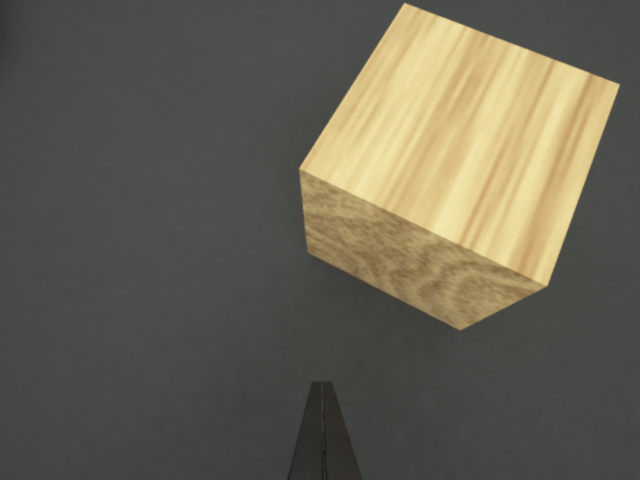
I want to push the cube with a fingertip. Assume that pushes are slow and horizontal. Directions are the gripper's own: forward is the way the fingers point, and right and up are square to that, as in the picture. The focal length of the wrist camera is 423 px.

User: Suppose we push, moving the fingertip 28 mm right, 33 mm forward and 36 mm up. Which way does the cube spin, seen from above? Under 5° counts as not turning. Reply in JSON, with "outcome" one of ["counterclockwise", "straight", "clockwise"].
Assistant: {"outcome": "straight"}

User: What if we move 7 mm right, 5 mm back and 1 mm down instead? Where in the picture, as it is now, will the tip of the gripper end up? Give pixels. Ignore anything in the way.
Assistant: [353, 411]

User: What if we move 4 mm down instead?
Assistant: [322, 408]

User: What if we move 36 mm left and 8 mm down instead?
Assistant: [179, 423]

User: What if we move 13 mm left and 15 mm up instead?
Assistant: [264, 346]

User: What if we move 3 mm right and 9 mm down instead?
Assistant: [333, 420]

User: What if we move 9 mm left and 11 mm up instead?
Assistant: [283, 357]
